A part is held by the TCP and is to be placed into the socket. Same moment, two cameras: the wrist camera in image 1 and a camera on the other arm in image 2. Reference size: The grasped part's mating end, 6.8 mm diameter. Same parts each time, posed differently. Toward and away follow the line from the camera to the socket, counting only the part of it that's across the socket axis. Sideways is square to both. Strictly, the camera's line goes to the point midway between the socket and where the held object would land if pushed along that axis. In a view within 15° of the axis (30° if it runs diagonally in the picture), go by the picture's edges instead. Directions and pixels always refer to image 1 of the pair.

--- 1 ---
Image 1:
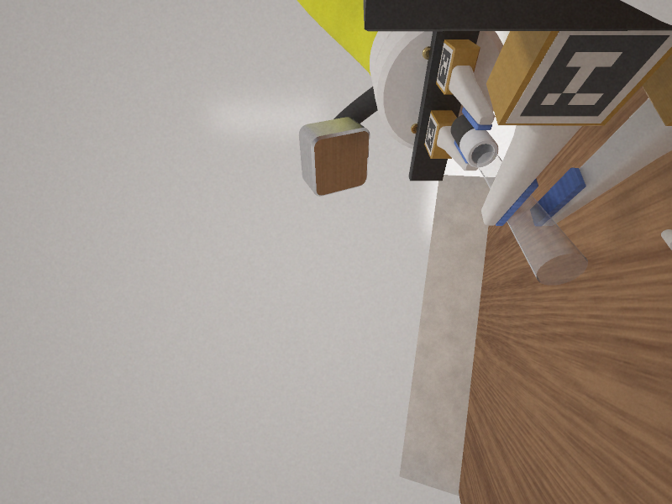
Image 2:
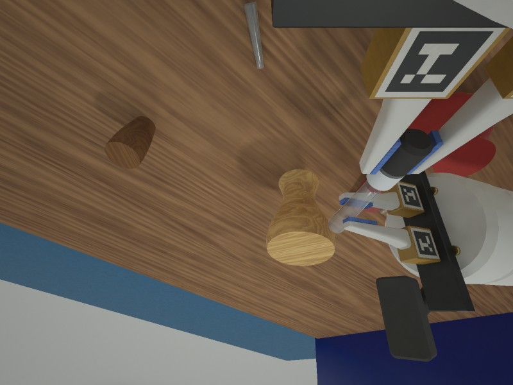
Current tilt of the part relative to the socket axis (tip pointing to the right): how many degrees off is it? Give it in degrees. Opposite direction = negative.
0
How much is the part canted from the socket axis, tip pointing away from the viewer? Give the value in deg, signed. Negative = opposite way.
0
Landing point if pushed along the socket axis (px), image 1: (482, 154)
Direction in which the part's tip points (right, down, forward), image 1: [0.02, -0.69, 0.72]
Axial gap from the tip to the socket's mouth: 5 mm

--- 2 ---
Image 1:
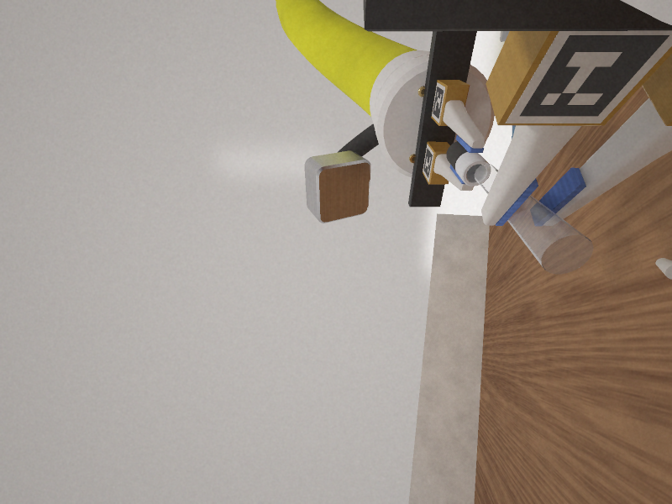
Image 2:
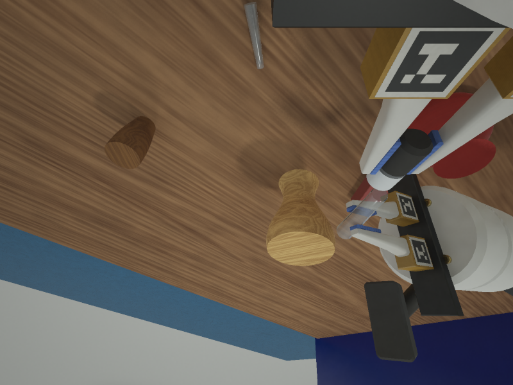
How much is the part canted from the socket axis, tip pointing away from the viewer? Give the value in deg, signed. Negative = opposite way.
2
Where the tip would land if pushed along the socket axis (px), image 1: (475, 162)
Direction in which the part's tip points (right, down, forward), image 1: [0.03, -0.56, 0.83]
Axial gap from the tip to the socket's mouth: 9 mm

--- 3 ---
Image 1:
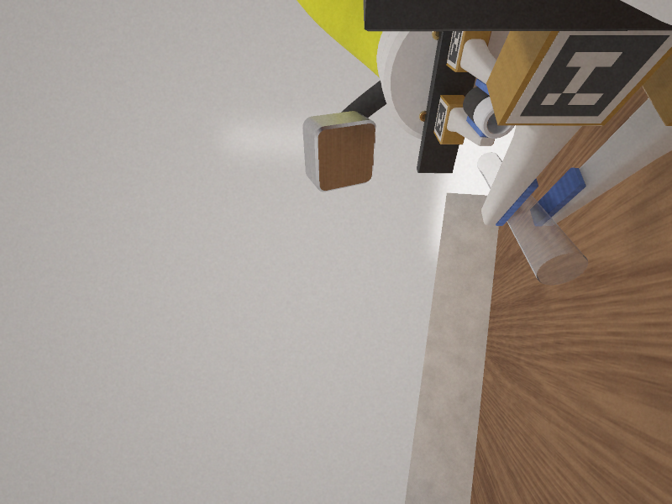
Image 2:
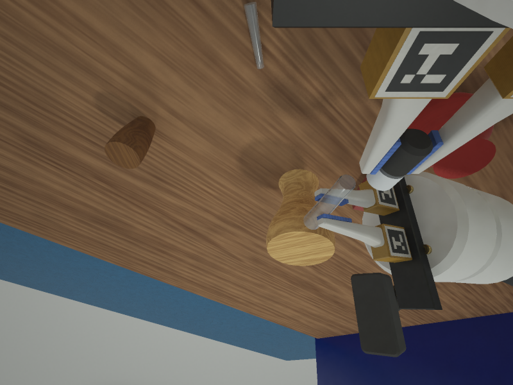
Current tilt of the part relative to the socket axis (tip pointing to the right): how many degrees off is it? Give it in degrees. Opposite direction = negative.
-2
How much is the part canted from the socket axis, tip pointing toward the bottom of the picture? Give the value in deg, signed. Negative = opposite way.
-4
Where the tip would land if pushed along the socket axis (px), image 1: (486, 159)
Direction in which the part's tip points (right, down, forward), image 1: [0.02, -0.69, 0.73]
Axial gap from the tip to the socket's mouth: 1 mm

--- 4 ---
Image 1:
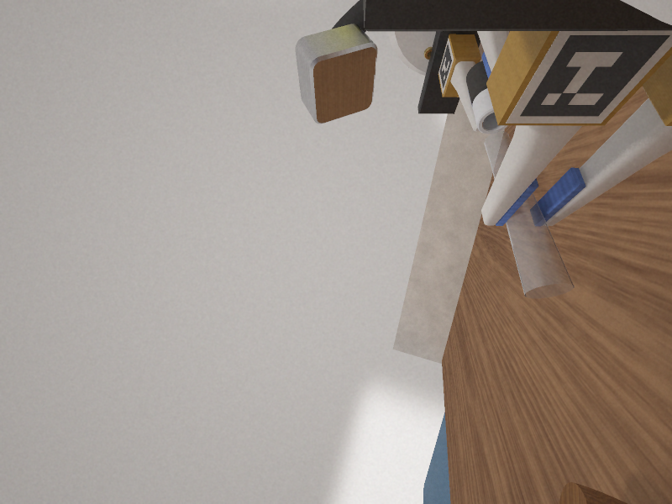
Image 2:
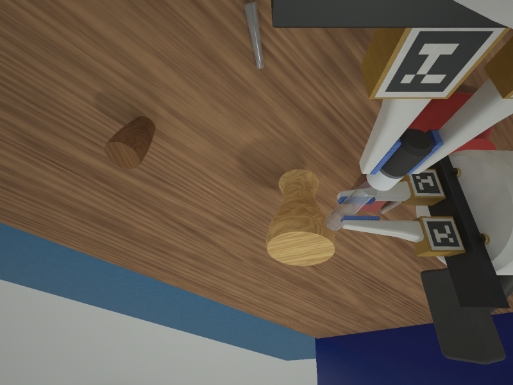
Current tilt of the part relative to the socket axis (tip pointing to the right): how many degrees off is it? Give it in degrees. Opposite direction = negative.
-2
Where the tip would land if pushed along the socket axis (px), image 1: (492, 124)
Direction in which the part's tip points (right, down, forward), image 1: [-0.02, -0.89, 0.46]
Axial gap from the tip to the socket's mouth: 6 mm
